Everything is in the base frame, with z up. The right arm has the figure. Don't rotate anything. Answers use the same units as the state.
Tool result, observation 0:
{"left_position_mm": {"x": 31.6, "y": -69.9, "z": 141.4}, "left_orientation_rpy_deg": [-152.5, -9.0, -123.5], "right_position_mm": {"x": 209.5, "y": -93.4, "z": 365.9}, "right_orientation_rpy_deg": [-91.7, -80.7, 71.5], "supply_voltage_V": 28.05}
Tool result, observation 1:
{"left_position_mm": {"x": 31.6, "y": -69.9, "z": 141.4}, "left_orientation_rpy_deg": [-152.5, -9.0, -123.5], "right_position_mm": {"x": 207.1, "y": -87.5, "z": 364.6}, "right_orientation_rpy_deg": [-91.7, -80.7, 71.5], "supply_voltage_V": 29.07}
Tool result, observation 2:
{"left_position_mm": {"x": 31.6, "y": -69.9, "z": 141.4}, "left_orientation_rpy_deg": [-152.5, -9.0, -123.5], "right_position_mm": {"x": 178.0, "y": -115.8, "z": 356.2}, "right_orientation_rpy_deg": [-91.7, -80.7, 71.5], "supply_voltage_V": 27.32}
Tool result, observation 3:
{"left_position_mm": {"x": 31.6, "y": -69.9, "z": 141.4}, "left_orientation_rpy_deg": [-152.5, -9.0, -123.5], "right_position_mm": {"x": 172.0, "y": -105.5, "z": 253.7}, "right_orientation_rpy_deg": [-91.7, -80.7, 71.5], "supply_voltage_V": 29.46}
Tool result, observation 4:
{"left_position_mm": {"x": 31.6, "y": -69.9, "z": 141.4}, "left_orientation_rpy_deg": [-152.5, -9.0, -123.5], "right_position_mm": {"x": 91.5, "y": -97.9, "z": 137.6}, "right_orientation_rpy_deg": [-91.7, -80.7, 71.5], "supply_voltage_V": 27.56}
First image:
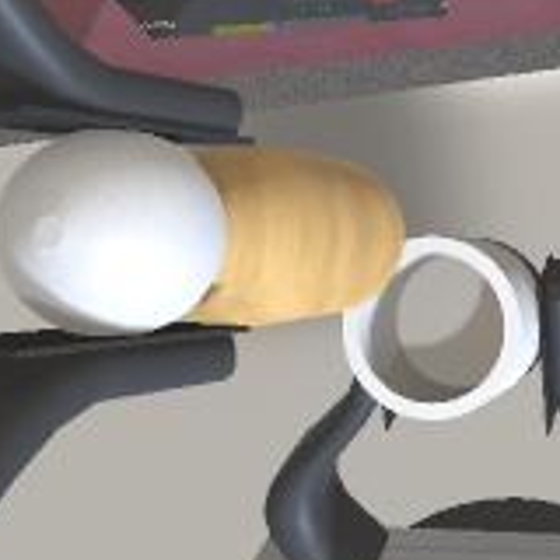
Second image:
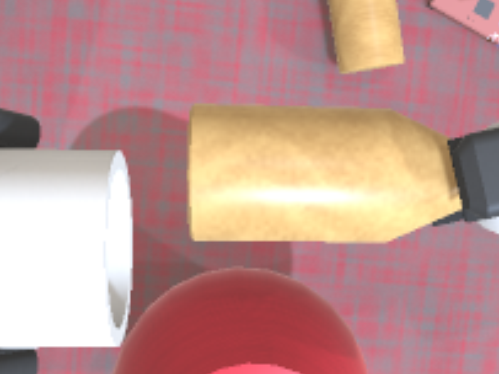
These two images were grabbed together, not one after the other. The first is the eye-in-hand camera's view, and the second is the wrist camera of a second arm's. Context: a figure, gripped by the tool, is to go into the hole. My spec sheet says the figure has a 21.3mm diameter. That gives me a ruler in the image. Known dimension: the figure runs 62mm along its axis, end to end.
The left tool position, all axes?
{"x": 31.6, "y": -69.9, "z": 141.4}
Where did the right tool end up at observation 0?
{"x": 209.5, "y": -93.4, "z": 365.9}
